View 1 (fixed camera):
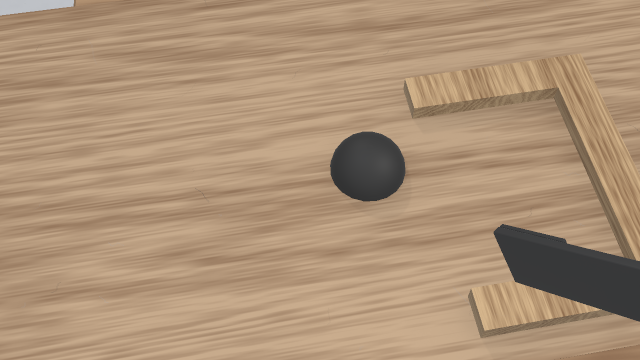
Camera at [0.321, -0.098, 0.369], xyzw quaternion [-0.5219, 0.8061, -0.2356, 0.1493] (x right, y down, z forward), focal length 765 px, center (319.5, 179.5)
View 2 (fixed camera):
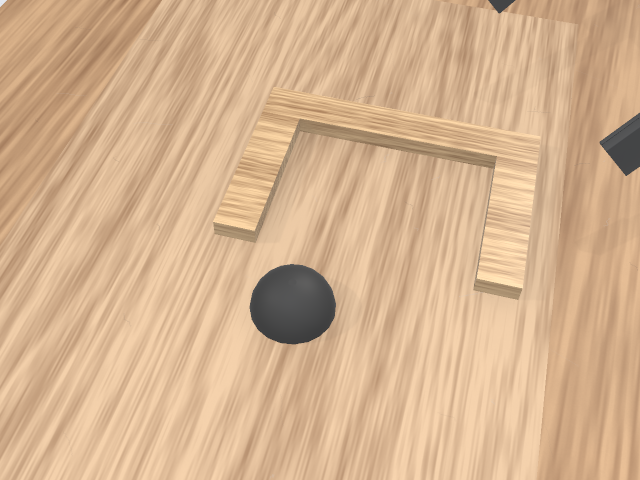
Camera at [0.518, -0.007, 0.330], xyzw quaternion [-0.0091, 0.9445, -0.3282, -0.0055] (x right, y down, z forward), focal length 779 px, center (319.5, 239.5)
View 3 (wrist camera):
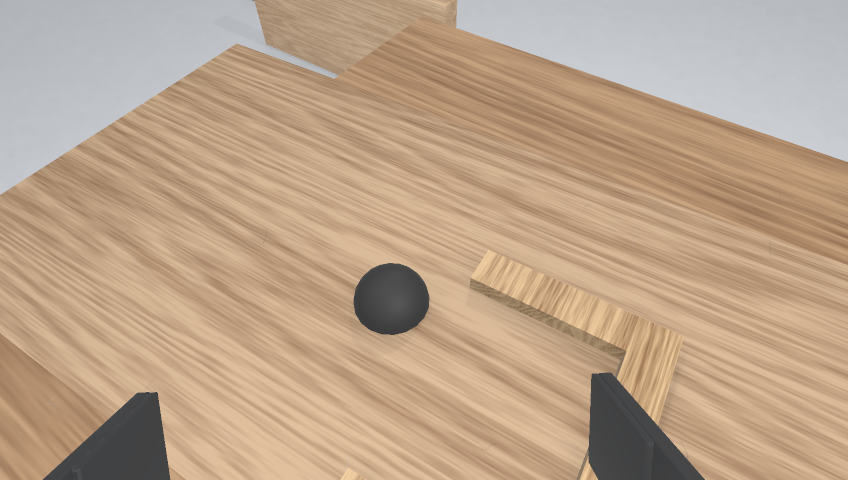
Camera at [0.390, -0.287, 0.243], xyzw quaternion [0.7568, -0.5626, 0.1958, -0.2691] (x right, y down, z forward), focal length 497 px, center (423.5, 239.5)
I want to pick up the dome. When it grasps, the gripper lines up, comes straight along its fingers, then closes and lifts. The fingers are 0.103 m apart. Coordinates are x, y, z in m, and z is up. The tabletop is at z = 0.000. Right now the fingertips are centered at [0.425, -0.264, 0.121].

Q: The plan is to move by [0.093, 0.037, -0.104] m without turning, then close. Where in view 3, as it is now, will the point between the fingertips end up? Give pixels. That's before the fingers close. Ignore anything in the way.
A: [388, 302]

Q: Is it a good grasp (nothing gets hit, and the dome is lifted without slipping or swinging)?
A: No.
